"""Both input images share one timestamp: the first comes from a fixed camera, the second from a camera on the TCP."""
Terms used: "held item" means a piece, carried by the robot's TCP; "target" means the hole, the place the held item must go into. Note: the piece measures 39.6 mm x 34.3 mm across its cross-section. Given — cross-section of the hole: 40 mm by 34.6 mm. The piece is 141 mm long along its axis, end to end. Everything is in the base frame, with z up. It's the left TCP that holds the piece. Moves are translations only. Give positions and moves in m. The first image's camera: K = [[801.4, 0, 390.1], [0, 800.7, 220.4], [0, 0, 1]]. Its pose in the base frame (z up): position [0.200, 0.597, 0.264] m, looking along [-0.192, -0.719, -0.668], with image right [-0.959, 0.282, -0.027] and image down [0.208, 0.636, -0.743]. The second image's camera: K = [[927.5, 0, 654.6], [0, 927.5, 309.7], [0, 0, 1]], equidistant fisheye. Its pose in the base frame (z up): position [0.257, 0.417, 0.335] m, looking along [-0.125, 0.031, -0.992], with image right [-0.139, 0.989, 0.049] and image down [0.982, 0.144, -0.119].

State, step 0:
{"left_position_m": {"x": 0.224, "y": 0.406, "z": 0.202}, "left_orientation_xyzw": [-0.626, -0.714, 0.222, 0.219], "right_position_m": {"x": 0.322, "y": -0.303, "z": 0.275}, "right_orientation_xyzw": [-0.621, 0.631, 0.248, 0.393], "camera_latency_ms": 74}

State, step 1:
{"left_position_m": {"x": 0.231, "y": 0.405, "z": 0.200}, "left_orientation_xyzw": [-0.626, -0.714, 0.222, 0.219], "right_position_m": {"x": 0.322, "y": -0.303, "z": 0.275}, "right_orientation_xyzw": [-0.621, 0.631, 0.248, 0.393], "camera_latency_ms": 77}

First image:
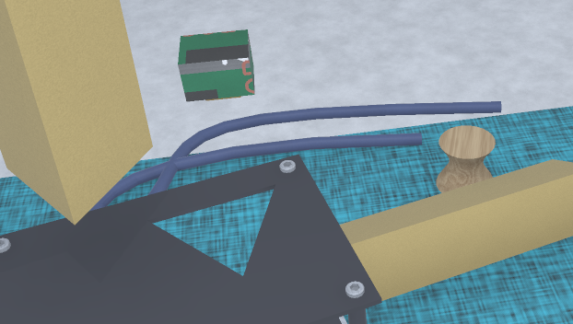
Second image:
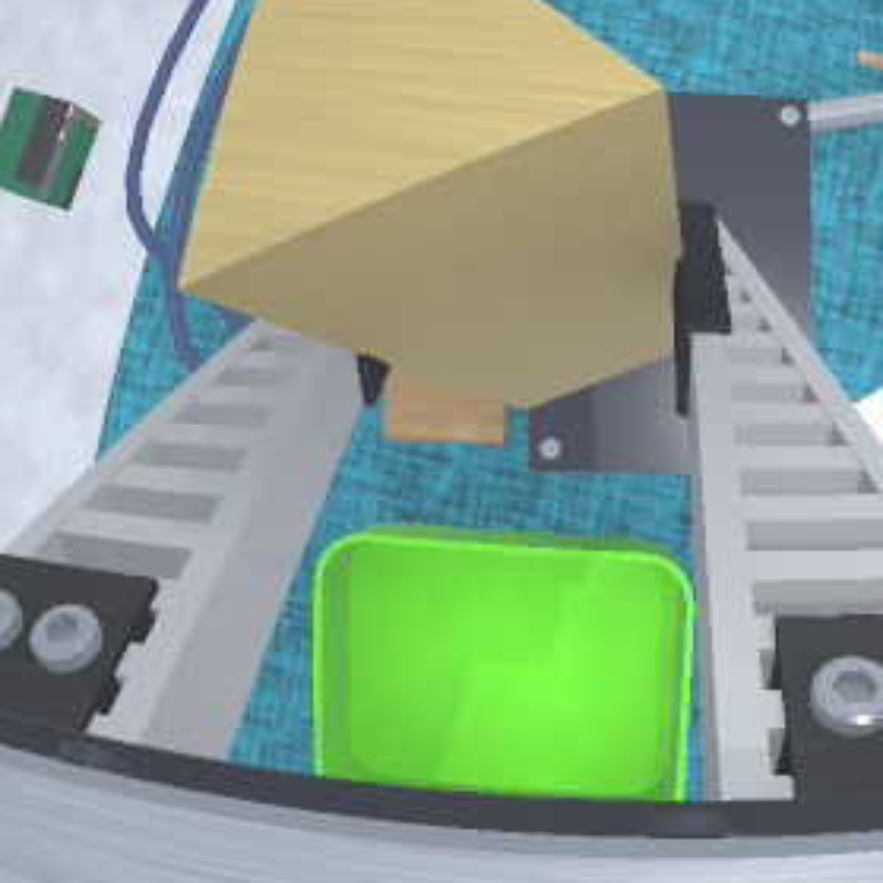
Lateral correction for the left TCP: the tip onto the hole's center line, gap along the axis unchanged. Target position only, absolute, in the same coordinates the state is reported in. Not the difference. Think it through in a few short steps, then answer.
Now at {"x": 0.231, "y": 0.405, "z": 0.200}
Move by {"x": -0.034, "y": 0.004, "z": 0.000}
x: 0.231 - 0.034 = 0.197
y: 0.405 + 0.004 = 0.409
z: 0.200 + 0.000 = 0.200
So: {"x": 0.197, "y": 0.409, "z": 0.200}
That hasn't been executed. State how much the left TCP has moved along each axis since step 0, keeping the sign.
{"x": 0.007, "y": -0.001, "z": -0.002}
